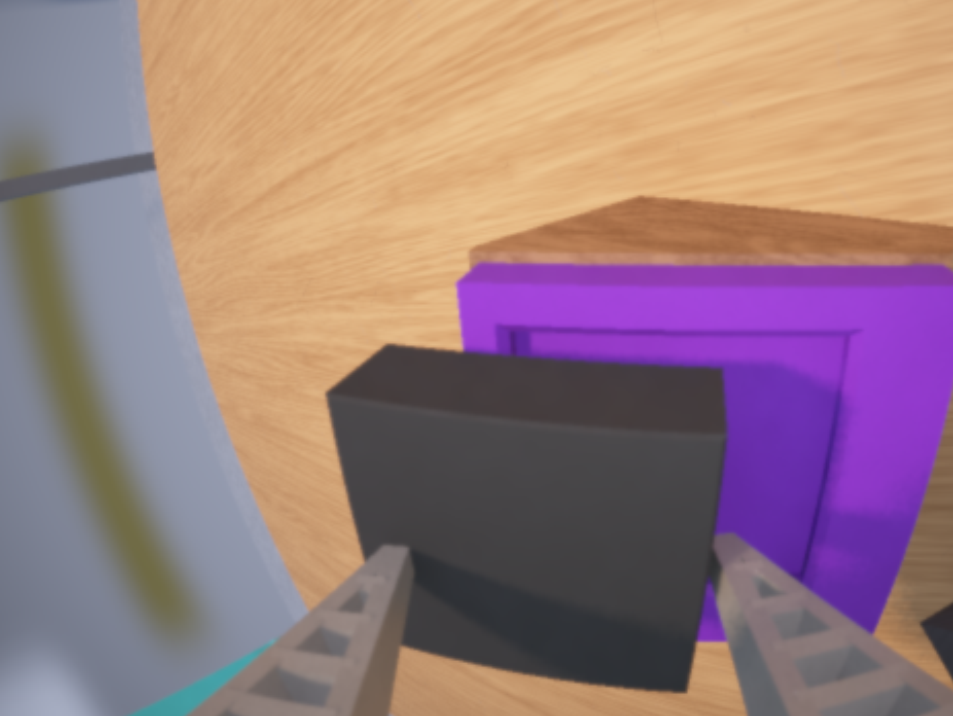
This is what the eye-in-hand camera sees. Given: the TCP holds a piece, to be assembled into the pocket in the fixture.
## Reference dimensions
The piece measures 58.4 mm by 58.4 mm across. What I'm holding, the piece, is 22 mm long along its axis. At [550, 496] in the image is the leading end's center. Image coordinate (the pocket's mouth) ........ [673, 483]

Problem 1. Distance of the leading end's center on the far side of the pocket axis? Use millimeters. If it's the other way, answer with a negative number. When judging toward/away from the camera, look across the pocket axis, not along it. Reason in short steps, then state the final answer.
Leading end at [550, 496], pocket at [673, 483]
Gap along the axis ≈ 7.0 mm
Pushed straight in, it lands at [557, 474]
Its miss has a component of 12.3 px further from the camera
Scale that way ≈ 3.99 px/mm
Offset = 12.3 / 3.99 = 3.1 mm
Final answer: 3.1
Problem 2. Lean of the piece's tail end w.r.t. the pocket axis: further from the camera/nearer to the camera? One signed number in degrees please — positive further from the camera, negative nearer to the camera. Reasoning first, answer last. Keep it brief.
If it were straight, the piece would be seen about 41° from end-on
It's seen about 40° from end-on
Its tail end leans 41 - 40 = 1° nearer to the camera, so its leading end points further from the camera
Final answer: -1
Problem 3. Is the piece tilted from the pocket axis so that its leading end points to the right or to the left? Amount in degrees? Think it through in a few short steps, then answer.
Leading end at [550, 496]
20 mm back along its center line: [521, 567]
If it were straight, that would be at [523, 569]
The difference has a component of 2.4 px to the left
At about 6.24 px/mm, that's 2.4 / 6.24 = 0.4 mm
Its tail end leans asin(0.4 / 20) = 1° that way, so its leading end points to the right
Final answer: Right, 1°
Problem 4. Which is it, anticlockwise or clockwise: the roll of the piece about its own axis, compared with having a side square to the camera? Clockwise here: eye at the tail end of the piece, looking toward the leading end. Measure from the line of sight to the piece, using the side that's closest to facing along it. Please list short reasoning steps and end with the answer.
Across its leading end, its midline runs from [411, 474] to [704, 508]
Square to the camera, that would run from [411, 438] to [692, 544]
So it's rolled about 18° anticlockwise
Final answer: Anticlockwise
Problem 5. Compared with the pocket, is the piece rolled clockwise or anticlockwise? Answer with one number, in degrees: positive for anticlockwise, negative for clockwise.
-1
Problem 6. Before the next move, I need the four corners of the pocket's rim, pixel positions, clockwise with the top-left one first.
[506, 335], [853, 340], [803, 589], [530, 577]
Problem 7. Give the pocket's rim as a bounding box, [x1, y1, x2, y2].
[506, 335, 853, 589]
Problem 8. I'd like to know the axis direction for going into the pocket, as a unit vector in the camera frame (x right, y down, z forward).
[0.19, -0.23, 0.95]
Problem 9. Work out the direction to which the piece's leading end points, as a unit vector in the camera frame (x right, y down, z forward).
[0.21, -0.21, 0.96]
